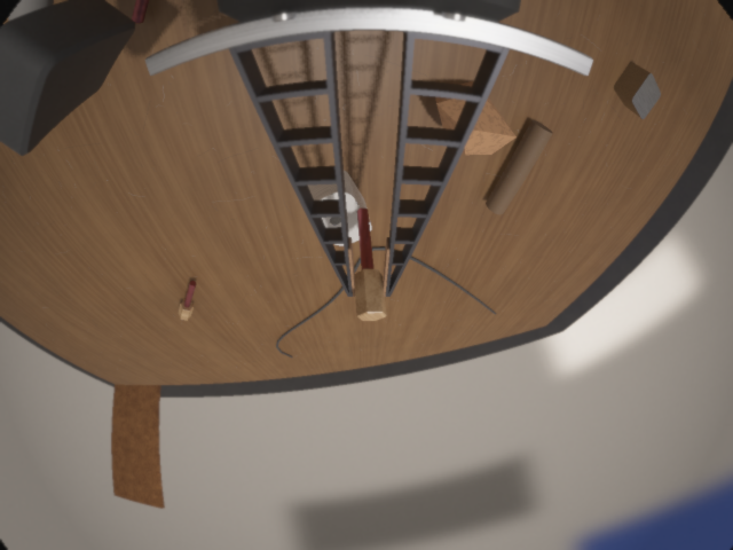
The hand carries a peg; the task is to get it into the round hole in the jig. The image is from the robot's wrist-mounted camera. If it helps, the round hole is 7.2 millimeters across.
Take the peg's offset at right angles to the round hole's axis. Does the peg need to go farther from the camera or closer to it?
Farther from the camera, by 4 mm.
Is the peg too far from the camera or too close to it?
Too close to the camera, by 4 mm.
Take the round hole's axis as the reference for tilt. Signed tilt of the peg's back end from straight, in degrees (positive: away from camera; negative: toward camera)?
+8°
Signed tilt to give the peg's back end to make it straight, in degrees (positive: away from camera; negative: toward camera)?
-8°
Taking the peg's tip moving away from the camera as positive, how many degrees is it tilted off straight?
-8°
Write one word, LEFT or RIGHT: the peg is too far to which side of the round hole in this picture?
RIGHT
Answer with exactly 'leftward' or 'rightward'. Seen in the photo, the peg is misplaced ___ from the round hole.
rightward
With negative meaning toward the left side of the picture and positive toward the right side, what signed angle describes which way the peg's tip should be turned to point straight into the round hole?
-6°
